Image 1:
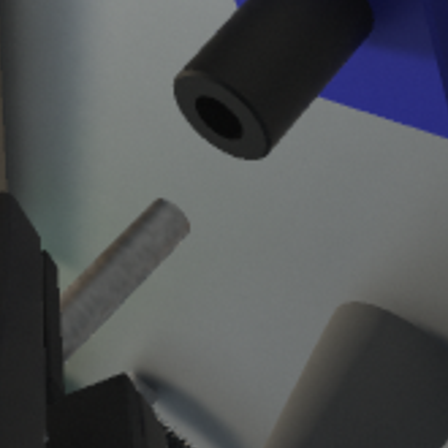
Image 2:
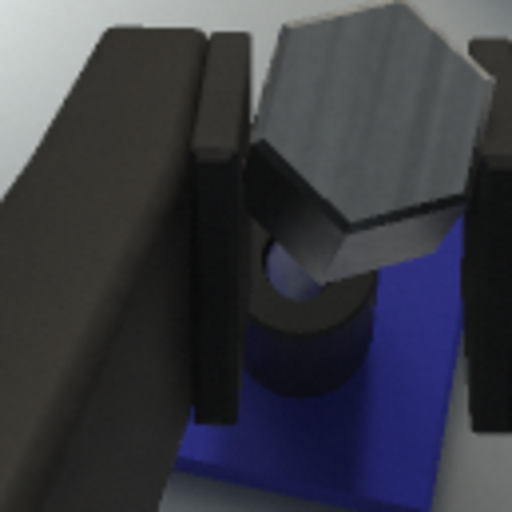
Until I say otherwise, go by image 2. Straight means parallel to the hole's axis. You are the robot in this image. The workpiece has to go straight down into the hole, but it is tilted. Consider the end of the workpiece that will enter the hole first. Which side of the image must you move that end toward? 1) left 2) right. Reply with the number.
2
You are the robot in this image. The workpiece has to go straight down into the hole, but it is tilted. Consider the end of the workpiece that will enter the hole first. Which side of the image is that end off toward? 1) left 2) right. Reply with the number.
1
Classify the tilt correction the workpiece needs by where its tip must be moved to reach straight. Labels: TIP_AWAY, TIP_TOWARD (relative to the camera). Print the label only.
TIP_TOWARD
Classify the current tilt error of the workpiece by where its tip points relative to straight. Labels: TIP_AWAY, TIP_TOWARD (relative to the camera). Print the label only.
TIP_AWAY
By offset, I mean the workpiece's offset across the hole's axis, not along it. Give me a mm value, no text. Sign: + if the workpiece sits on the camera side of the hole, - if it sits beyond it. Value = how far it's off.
4.4
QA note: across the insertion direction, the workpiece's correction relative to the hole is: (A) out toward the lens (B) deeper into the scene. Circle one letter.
B
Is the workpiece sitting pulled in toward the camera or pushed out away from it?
Pulled in toward the camera, 4.4 mm.
